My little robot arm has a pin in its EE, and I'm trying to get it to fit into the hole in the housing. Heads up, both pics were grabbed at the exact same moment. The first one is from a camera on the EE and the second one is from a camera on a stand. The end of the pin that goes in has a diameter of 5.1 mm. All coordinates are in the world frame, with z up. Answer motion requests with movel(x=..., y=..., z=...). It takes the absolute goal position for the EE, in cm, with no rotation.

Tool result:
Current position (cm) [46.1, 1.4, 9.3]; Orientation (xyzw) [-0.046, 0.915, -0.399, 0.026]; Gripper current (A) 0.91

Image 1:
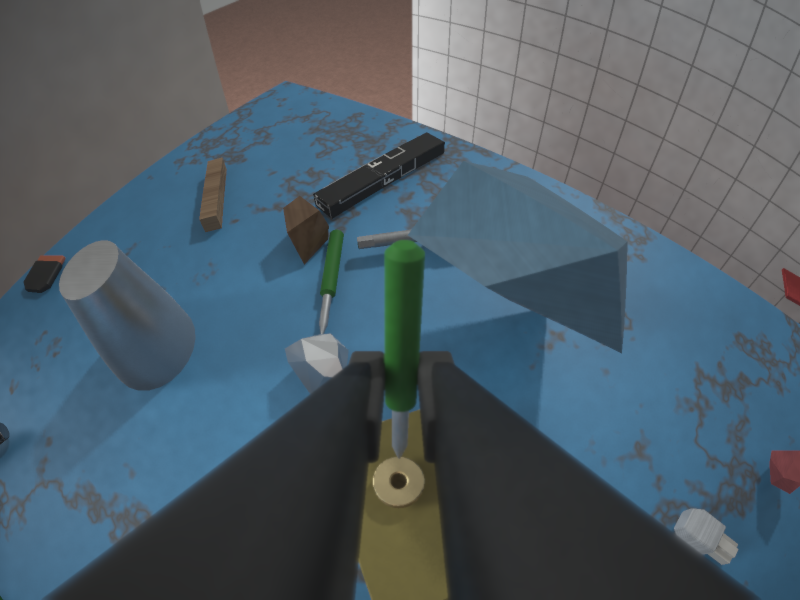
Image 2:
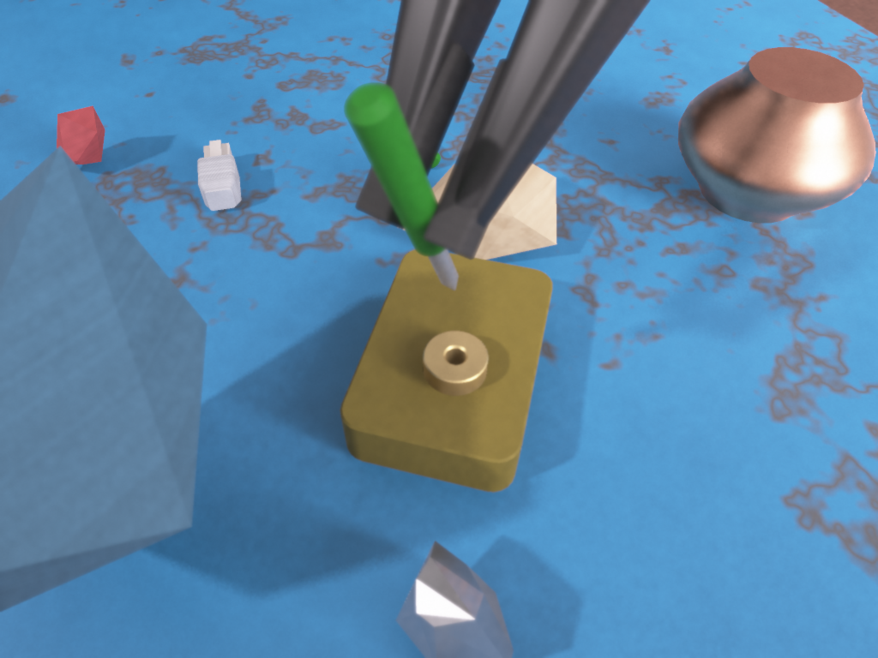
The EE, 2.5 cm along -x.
movel(x=43.6, y=1.4, z=9.3)
